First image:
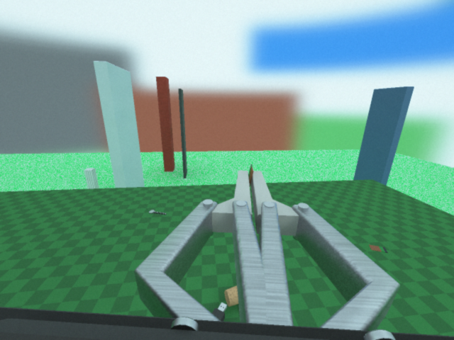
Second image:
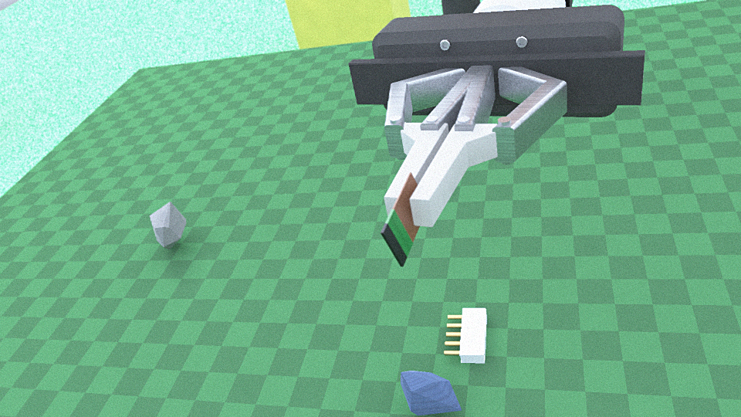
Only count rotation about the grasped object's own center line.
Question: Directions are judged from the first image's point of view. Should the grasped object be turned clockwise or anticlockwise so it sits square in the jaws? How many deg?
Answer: Anticlockwise, 10°

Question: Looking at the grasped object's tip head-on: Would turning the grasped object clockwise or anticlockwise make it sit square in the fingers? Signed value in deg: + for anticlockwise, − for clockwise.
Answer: -10

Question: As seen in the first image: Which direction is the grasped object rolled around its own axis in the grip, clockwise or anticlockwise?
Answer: Clockwise

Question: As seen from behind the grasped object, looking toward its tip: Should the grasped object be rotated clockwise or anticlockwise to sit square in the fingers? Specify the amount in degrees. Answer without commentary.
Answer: Anticlockwise, 10°
